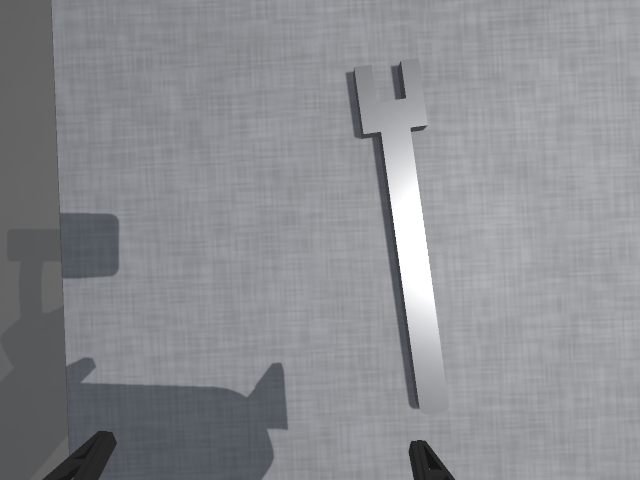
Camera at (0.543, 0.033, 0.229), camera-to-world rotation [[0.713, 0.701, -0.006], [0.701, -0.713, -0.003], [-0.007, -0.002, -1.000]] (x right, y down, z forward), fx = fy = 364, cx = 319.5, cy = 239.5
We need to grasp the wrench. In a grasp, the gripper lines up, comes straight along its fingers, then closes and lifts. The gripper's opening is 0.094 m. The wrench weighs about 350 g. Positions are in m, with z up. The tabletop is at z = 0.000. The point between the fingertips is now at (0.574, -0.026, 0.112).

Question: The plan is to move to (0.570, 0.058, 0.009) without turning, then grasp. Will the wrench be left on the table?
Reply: No.

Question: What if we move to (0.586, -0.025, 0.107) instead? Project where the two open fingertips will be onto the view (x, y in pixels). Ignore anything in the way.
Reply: (153, 450) and (434, 459)

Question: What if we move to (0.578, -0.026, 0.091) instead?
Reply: (155, 414) and (403, 421)

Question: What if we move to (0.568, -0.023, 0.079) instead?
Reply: (155, 379) and (384, 385)
